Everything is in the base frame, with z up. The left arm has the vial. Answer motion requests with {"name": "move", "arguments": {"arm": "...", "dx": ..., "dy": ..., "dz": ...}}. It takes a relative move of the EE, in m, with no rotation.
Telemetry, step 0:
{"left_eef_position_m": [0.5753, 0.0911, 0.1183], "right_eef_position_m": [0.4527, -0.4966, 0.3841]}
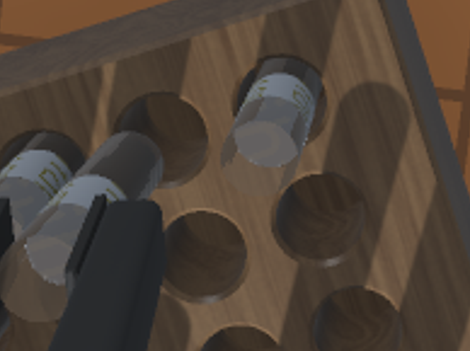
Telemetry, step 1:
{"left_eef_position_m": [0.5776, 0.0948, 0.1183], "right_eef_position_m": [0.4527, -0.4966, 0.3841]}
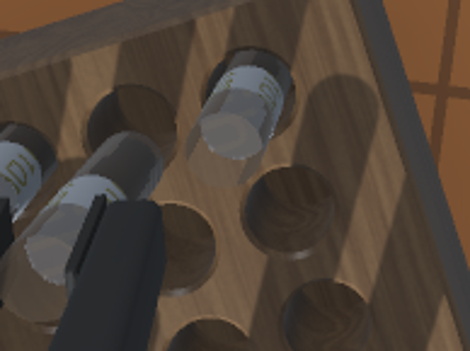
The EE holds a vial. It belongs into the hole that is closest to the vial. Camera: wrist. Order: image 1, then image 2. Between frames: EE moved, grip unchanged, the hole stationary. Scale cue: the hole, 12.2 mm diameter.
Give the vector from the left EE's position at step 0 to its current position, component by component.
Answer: [0.0023, 0.0037, 0.0000]
